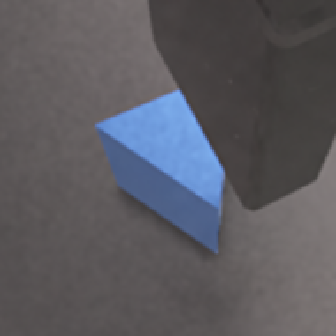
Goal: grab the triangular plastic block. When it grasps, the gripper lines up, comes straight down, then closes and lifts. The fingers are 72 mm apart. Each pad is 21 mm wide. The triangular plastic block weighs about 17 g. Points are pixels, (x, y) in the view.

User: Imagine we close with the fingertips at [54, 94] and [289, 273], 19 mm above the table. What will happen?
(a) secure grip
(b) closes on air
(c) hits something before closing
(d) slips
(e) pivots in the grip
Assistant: a
